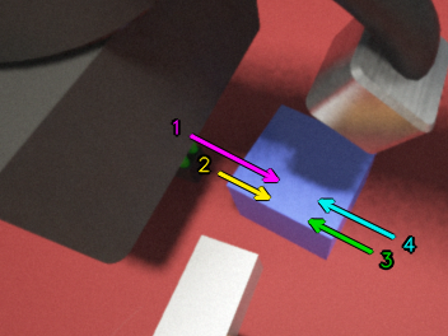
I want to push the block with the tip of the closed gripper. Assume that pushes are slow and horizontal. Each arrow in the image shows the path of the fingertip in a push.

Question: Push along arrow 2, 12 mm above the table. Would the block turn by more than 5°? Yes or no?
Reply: Yes
